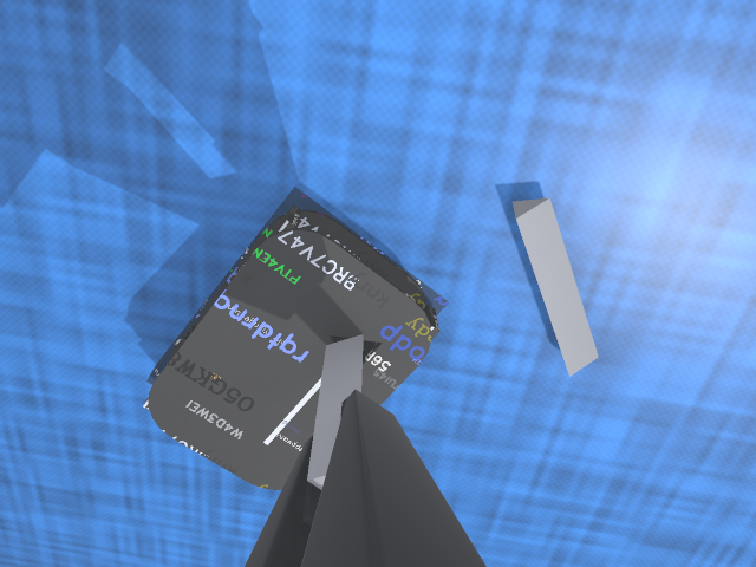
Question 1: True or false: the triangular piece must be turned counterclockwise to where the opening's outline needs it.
False
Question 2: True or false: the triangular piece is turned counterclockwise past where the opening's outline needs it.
True
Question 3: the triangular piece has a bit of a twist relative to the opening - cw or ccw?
ccw
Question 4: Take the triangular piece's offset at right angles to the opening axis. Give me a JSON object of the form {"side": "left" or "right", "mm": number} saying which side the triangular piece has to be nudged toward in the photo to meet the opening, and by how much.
{"side": "right", "mm": 1.7}
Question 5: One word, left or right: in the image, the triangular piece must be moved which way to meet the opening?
right
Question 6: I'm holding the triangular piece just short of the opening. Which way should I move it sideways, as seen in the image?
Right.
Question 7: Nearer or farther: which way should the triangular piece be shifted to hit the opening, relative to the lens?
Farther
